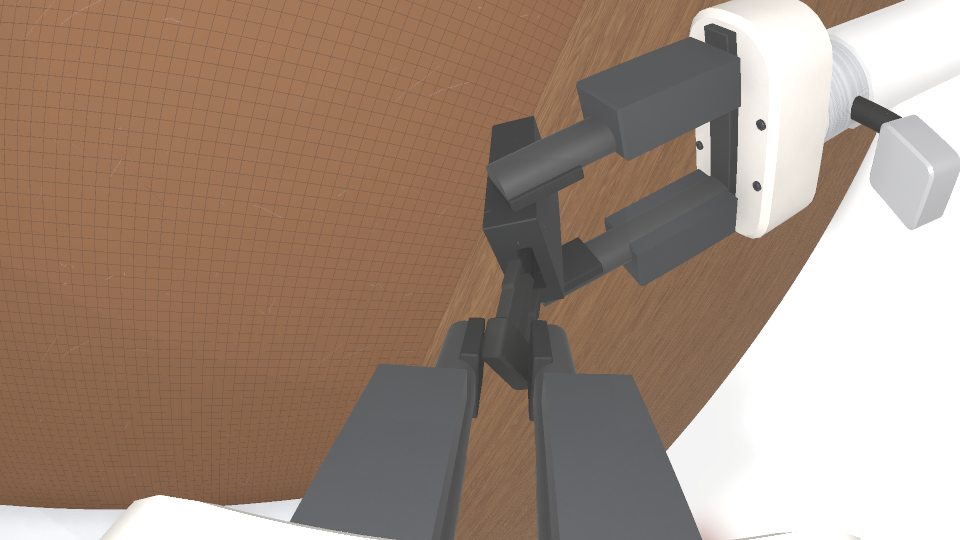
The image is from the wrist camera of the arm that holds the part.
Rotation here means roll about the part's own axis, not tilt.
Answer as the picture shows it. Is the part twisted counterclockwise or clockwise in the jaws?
counterclockwise
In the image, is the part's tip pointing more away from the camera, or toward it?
away
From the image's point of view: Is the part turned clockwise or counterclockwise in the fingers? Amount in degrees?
28 degrees counterclockwise
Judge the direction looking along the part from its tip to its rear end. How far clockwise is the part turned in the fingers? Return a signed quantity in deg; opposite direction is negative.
28
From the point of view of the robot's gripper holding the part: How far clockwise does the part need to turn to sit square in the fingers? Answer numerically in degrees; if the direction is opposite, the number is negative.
28
